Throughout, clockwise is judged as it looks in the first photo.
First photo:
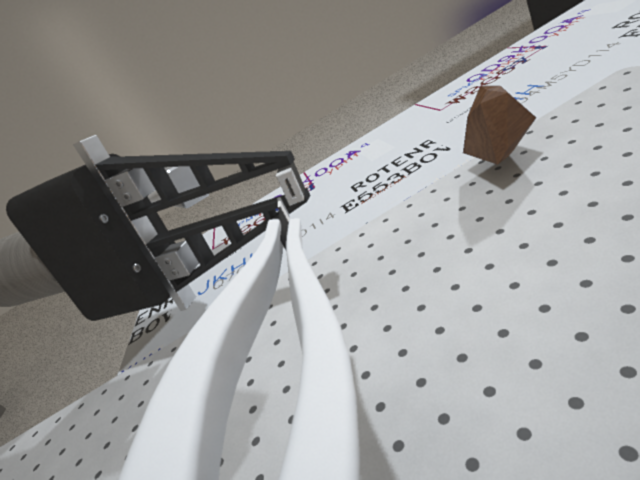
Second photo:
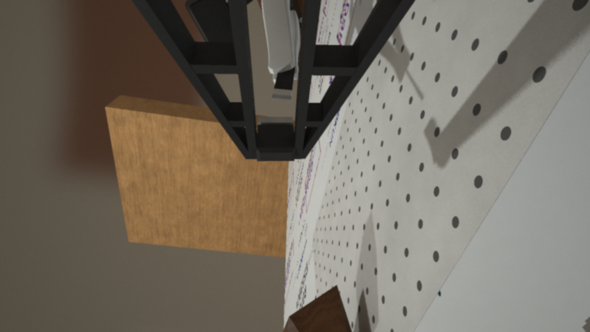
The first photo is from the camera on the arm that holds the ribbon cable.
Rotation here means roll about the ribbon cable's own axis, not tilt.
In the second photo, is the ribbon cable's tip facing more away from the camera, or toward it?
toward

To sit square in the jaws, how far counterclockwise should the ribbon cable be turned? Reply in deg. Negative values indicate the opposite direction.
-21
